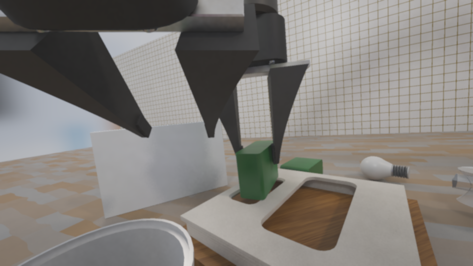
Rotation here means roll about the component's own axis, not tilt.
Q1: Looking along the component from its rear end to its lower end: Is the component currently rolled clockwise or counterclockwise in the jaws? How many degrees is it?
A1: clockwise, 20 deg

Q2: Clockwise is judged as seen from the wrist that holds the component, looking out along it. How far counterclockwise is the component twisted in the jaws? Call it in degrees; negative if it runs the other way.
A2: -20
